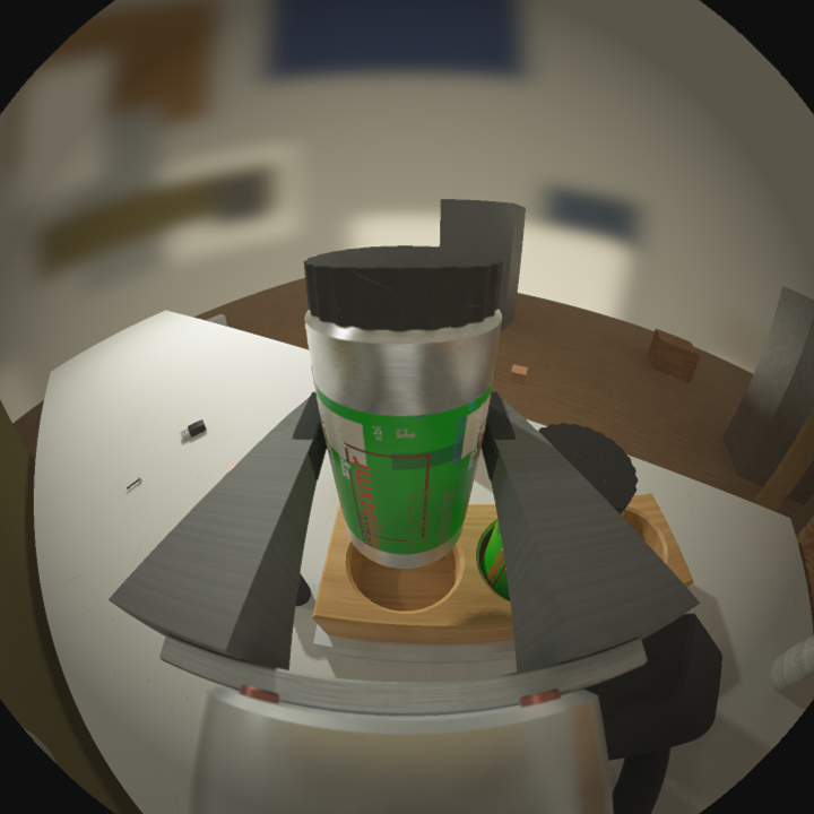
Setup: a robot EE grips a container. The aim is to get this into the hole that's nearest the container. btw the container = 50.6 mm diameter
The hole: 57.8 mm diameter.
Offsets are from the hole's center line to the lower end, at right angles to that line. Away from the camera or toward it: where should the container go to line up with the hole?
Toward it

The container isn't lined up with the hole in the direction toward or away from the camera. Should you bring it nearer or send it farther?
Nearer
